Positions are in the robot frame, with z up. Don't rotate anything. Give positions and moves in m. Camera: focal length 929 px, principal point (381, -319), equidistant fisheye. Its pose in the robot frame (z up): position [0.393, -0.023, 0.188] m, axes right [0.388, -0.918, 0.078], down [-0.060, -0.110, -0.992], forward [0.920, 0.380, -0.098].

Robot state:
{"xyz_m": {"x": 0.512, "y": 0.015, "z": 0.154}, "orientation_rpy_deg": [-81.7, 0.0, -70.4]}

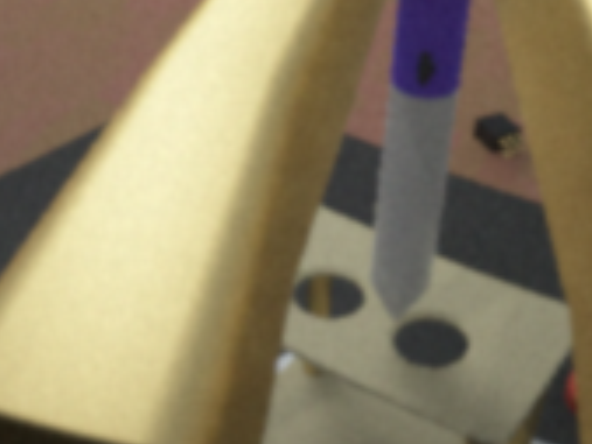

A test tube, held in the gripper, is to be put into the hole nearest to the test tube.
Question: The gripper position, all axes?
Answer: {"x": 0.512, "y": 0.015, "z": 0.154}

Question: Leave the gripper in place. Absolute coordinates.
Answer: {"x": 0.512, "y": 0.015, "z": 0.154}
